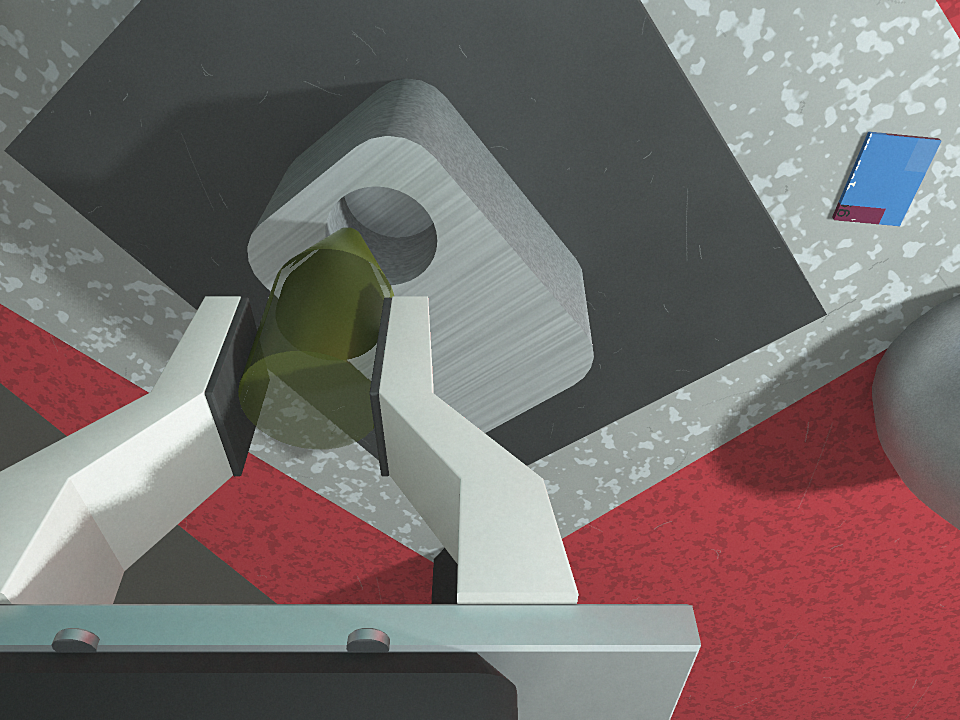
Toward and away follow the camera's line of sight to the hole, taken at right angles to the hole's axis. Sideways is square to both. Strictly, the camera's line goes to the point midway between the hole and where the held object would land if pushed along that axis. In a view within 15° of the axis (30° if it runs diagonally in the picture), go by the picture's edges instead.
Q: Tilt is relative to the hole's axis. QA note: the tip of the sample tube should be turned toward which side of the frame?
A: Right
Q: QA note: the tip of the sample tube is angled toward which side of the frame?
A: Left
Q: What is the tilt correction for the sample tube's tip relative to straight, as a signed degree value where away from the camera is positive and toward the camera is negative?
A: +3°
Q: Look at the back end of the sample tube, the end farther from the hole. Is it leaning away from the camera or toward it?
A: Away
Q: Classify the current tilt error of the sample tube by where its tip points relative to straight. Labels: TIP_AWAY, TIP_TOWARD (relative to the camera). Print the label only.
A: TIP_TOWARD
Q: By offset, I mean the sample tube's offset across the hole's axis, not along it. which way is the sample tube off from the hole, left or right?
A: left
